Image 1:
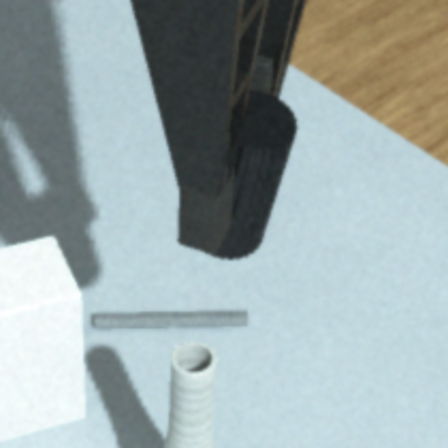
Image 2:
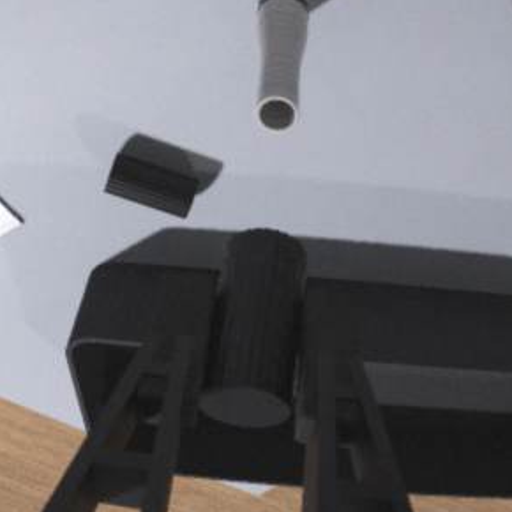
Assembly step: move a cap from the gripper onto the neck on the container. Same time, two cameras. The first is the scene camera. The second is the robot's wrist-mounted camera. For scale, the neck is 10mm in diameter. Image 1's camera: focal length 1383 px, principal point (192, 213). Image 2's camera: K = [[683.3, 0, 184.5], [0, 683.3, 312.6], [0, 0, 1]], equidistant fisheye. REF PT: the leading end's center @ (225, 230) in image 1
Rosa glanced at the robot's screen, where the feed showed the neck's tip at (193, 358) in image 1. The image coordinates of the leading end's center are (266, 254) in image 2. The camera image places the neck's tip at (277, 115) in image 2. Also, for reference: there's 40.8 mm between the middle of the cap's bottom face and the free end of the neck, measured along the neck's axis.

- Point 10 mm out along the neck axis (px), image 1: (195, 327)
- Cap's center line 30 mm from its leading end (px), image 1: (254, 124)
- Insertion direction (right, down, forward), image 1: [-0.03, 0.73, 0.68]
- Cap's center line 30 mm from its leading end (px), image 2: (244, 400)
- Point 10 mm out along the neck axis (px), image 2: (275, 139)
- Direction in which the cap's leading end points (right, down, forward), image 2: [0.18, -0.83, 0.53]
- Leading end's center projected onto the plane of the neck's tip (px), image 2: (275, 134)
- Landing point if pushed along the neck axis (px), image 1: (216, 364)

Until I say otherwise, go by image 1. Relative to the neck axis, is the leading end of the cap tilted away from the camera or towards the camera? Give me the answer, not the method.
Away

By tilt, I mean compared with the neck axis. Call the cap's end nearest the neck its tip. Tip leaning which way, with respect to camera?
Away from the camera.

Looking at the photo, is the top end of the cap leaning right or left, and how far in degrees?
Right, 8°

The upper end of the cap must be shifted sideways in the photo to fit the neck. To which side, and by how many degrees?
Left, 8°

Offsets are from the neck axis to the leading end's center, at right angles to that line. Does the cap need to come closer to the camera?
No.

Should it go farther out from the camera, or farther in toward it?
Farther out from the camera, 1.5 mm.

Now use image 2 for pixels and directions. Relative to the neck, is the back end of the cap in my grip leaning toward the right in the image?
No
